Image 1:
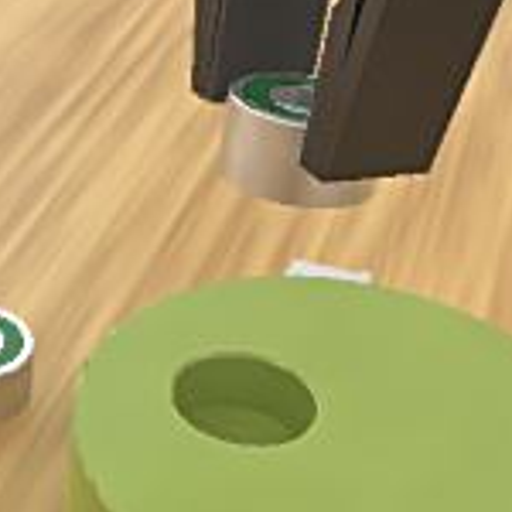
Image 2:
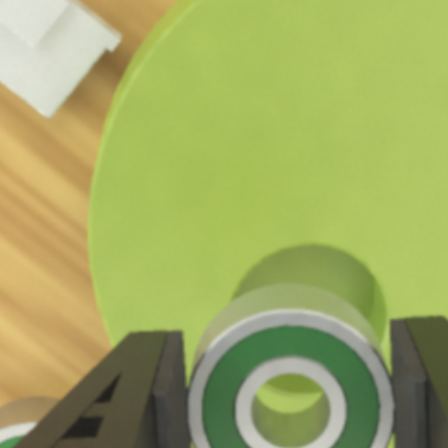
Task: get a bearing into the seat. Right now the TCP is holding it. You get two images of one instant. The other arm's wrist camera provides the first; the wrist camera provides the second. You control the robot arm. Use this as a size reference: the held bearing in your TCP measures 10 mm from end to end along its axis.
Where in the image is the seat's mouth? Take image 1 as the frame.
(245, 396)

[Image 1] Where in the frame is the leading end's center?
(295, 176)

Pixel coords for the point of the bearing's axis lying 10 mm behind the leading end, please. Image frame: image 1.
(310, 102)

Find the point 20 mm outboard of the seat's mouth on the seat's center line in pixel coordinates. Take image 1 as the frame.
(268, 282)

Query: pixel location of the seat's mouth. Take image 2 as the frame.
(309, 322)

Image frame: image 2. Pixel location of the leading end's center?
(288, 377)

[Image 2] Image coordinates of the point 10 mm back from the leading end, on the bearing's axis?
(290, 409)

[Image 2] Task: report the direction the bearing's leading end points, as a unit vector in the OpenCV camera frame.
[0.01, -0.19, 0.98]

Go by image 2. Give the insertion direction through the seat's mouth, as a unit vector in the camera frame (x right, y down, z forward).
[-0.09, -0.25, 0.96]

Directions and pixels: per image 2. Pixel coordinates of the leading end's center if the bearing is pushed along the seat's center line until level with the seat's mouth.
(262, 288)

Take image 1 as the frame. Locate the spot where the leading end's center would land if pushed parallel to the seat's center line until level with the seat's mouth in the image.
(255, 365)

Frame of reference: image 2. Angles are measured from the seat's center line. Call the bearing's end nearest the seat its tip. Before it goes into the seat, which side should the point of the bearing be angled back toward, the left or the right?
It should be angled back toward the left.

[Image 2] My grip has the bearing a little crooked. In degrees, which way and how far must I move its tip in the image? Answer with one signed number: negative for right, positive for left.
4°

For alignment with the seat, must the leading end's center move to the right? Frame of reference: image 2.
yes

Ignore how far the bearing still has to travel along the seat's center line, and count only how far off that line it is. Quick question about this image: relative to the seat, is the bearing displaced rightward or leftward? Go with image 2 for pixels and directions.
It's displaced leftward.

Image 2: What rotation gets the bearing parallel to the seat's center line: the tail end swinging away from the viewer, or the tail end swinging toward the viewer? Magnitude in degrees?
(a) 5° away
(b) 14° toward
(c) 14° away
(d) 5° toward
a

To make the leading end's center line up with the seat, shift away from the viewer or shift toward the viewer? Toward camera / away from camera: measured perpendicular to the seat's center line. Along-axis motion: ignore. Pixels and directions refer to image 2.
away
